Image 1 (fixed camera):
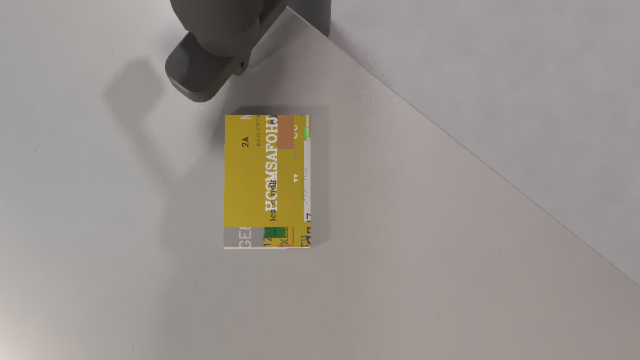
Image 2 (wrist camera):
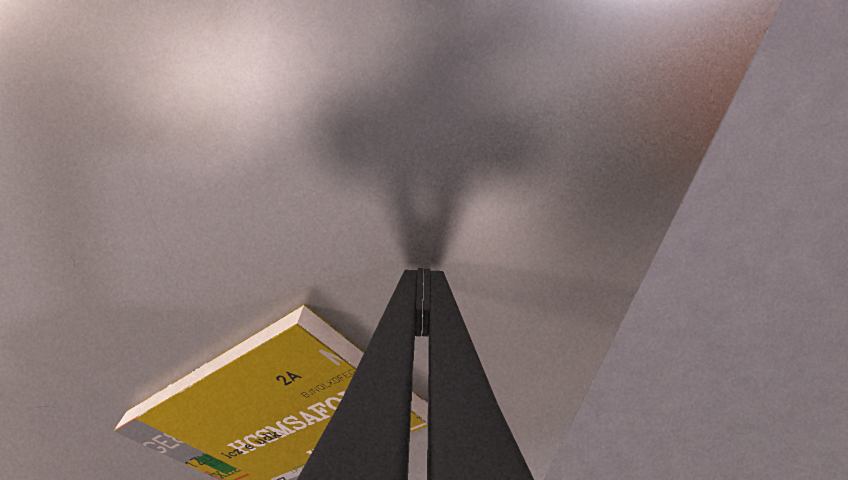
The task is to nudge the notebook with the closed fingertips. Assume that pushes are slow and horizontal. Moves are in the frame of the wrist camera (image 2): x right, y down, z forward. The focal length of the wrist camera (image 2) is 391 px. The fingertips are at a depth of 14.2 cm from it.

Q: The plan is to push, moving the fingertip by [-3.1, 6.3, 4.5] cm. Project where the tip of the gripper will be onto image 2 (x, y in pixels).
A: [359, 402]

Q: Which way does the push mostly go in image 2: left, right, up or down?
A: down

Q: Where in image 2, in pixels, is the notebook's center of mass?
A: [271, 417]

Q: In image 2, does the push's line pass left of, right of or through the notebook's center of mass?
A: Right of it

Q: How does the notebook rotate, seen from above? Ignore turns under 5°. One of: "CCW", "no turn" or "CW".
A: CW
